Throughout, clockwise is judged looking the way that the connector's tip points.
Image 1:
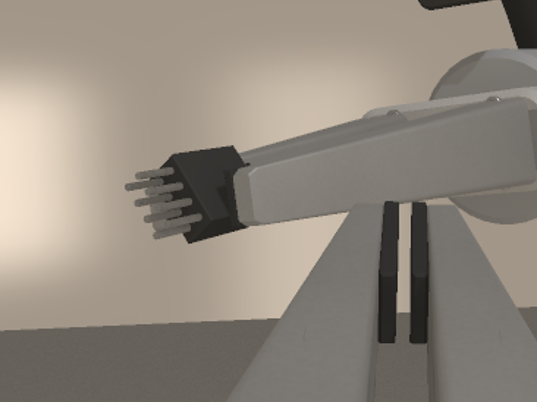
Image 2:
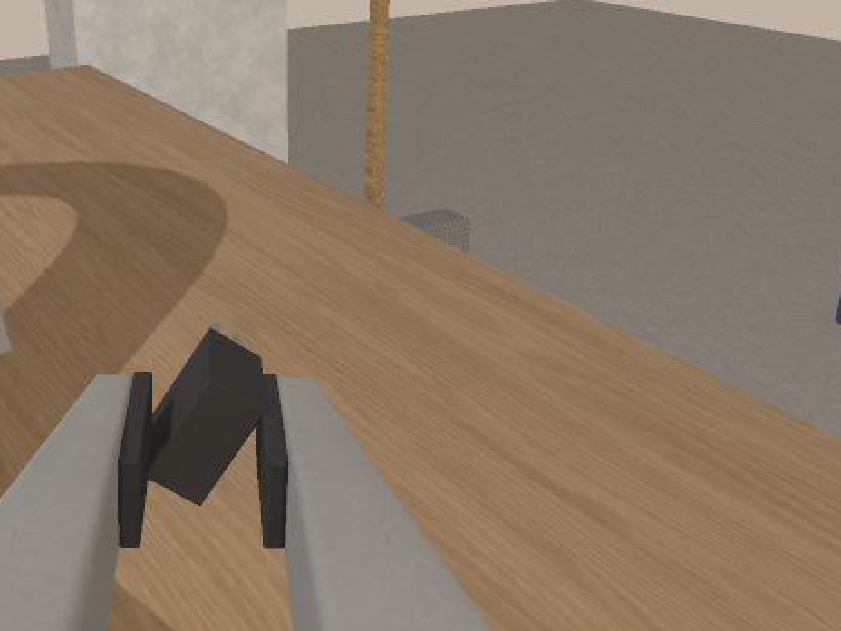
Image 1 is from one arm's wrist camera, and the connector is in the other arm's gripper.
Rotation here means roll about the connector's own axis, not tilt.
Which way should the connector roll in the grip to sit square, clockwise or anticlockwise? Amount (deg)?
30.8° anticlockwise

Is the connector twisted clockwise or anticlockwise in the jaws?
clockwise

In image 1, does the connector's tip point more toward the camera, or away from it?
toward
